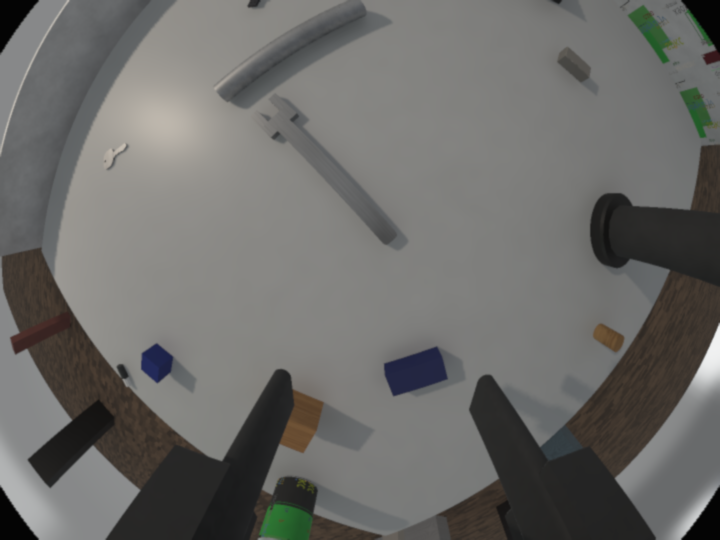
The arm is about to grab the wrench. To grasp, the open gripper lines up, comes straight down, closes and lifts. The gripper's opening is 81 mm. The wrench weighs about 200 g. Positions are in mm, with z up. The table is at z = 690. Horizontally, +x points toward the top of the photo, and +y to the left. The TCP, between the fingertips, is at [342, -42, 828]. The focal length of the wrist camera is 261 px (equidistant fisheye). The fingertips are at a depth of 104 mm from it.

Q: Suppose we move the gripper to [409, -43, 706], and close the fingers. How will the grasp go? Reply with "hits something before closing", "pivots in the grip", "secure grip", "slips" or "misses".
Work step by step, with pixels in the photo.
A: Open fingertips: [331, 225] and [429, 229]
Their height above the table: 16 mm
Way in: clear.
Between the pads: nothing. They close 7 mm short of it.
Answer: misses
